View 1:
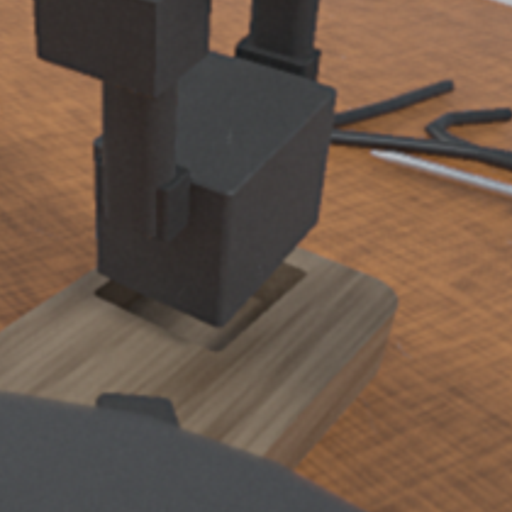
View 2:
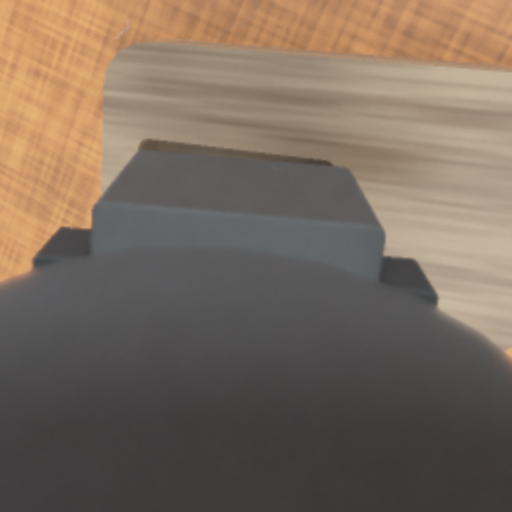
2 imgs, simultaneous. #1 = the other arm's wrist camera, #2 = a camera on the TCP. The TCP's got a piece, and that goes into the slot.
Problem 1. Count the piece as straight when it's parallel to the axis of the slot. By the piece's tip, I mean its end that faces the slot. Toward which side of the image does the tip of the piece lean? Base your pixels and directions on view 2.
Left
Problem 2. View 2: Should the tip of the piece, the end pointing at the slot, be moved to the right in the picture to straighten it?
Yes
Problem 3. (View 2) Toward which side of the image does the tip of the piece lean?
Left
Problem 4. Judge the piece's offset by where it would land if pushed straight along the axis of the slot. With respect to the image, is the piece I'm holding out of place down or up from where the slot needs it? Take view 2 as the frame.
up
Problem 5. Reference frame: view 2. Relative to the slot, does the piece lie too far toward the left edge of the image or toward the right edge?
It lies too far toward the right edge.
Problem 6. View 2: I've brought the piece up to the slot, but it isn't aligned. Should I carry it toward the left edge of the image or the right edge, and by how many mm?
The left edge, 6 mm
